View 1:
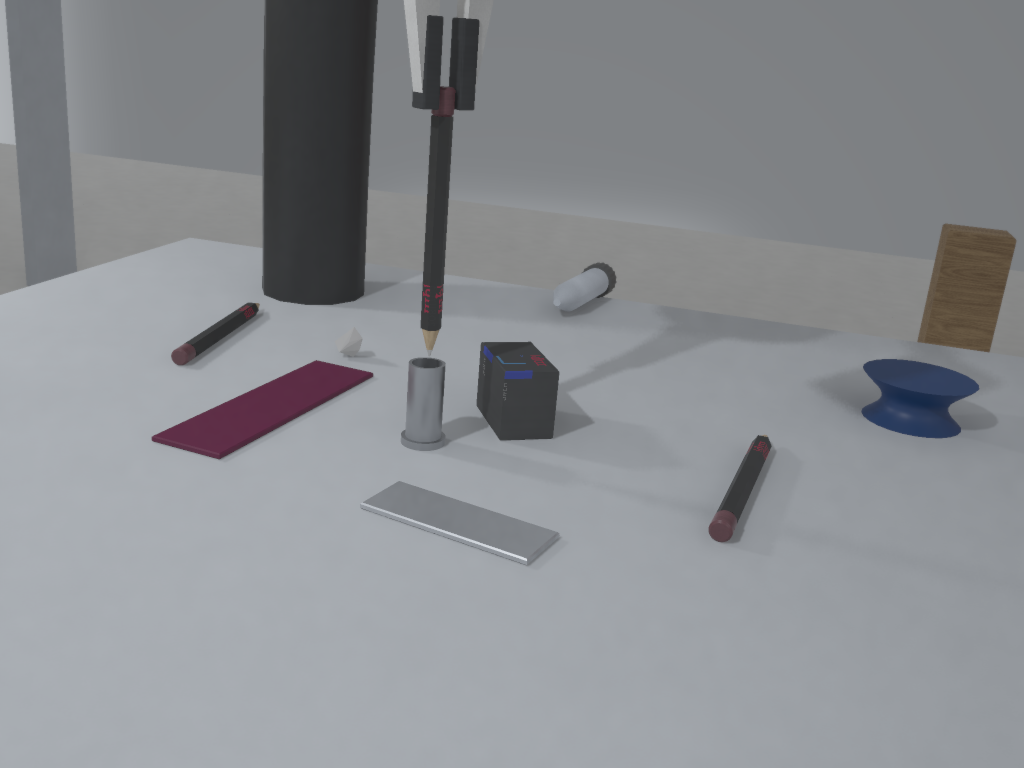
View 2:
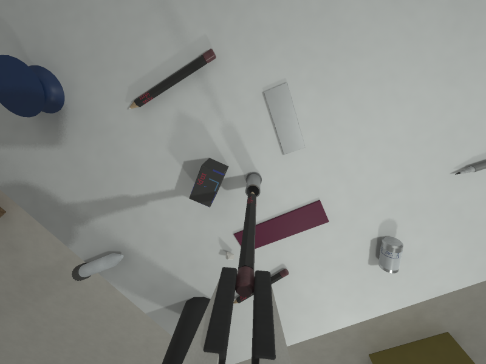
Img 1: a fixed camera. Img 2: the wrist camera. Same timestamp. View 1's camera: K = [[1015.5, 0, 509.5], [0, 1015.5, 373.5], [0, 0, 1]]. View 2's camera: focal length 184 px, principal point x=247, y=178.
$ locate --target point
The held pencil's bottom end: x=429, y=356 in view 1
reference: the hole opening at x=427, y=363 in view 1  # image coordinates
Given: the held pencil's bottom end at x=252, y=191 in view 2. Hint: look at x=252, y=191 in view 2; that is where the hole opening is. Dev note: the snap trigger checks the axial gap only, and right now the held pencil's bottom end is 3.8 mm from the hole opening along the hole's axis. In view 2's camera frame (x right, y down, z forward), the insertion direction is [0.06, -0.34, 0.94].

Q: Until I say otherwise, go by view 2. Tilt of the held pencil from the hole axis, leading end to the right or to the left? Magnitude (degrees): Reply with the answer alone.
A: 0°
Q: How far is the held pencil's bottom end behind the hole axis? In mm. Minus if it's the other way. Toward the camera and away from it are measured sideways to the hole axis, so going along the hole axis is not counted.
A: -1.0
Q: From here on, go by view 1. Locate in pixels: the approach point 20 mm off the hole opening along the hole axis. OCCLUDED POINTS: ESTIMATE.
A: x=429, y=321
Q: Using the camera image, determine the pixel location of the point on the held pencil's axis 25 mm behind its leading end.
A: x=432, y=304
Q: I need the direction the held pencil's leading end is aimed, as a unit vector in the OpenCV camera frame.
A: [-0.08, 0.94, 0.32]
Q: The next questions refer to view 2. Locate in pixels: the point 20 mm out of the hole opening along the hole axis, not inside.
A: x=252, y=199
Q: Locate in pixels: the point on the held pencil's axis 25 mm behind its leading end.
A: x=251, y=202
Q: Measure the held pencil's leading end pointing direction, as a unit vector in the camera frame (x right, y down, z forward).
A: [0.06, -0.34, 0.94]
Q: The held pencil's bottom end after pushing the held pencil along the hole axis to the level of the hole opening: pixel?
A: x=252, y=190
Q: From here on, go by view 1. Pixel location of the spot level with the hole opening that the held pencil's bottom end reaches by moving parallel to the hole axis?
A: x=428, y=363
